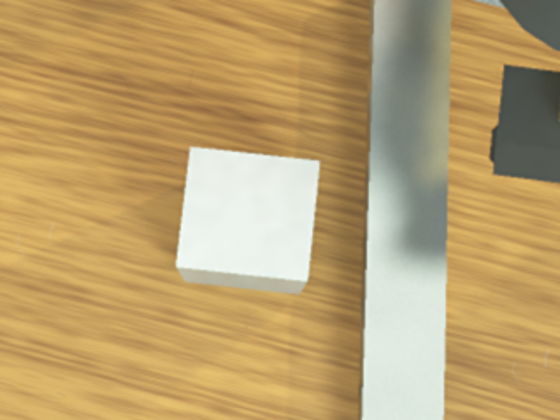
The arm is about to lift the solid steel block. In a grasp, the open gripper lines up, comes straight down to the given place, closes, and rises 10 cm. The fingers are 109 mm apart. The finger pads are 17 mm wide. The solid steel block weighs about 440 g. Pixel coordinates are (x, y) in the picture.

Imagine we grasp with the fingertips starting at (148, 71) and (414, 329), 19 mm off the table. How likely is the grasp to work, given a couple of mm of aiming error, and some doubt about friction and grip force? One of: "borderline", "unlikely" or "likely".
borderline
